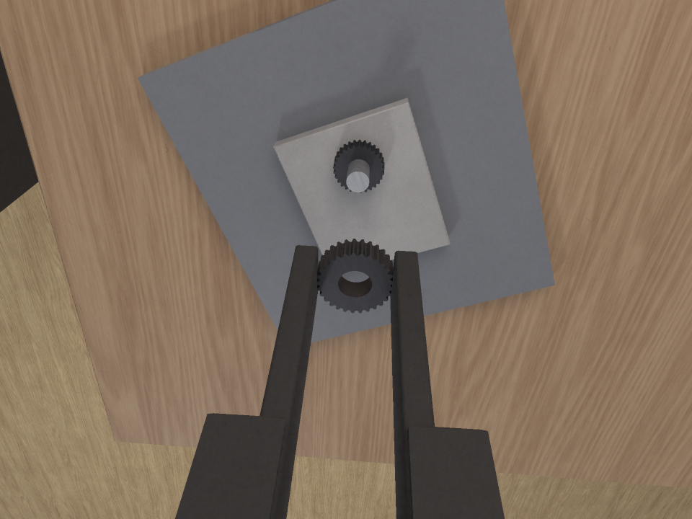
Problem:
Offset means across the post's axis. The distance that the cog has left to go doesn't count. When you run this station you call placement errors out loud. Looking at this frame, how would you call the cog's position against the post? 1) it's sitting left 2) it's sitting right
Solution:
2
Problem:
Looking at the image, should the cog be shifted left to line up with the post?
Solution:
Yes
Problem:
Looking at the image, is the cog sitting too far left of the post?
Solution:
No
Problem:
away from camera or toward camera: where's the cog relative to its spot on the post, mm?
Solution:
toward camera, 6.6 mm
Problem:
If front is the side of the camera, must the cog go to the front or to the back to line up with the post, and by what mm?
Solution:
To the back, 6.6 mm.
